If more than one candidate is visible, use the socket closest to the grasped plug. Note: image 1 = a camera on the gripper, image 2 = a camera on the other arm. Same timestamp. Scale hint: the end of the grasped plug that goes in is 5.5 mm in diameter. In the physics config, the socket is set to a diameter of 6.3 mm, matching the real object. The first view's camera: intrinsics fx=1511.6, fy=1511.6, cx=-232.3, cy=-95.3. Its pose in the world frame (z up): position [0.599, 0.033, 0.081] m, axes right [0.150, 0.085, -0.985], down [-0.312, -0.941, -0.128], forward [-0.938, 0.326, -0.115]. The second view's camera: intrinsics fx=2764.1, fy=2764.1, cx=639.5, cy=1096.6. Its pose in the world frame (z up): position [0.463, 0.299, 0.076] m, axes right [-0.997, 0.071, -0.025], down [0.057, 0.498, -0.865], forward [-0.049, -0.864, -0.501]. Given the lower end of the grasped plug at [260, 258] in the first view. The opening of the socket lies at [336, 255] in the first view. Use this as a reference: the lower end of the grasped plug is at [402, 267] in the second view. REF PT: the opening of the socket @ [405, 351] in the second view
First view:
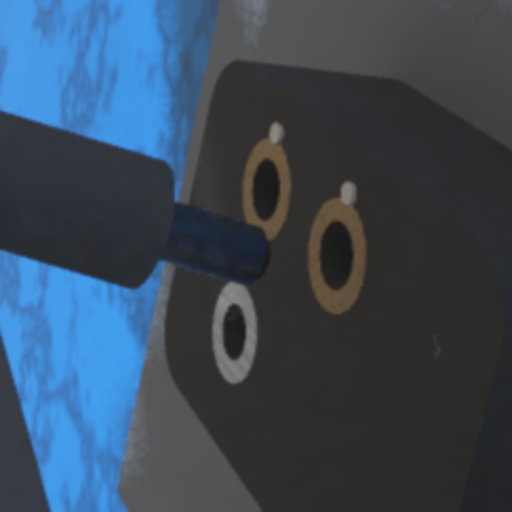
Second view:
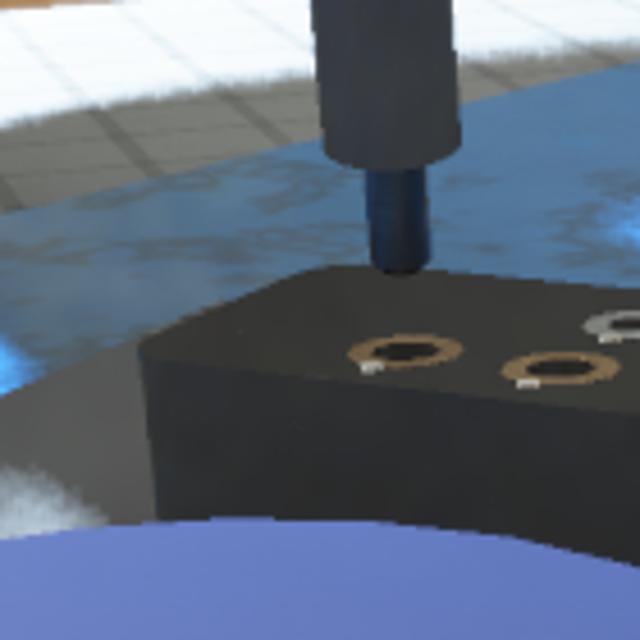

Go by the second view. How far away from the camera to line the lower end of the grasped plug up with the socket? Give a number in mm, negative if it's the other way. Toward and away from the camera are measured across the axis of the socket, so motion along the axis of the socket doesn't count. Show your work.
The second view: tip at [402, 267], socket at [405, 351]
The first view: tip at [260, 258], socket at [336, 255]
Let g be the gap along the axis, d the offset away from the second view's camera, and s the offset to the right in the second view
s ≈ 0.2 mm
In the second view it looks 7.2 mm out along the axis: 0.97 g + 0.26 d = 7.2
In the first view it looks 1.0 mm across the axis (down is positive): 0.99 d + 0.16 s = 1.0
Solving: g = 7.2 mm, d = 1.0 mm
Final answer: -1.0
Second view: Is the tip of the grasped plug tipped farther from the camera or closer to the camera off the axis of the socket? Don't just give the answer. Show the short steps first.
If it were straight, the grasped plug would be seen about 77° from end-on
It's seen about 67° from end-on
Its rear end leans 77 - 67 = 10° closer to the camera, so its tip points farther from the camera
Final answer: Farther
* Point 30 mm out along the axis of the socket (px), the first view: [16, 220]
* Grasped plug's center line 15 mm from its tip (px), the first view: [103, 211]
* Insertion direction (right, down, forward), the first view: [0.99, 0.13, 0.11]
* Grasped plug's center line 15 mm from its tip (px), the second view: [388, 97]
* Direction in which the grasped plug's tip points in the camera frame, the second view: [0.02, 0.76, 0.65]
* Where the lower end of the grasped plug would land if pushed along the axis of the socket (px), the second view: [407, 348]
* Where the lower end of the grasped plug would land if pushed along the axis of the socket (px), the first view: [335, 266]
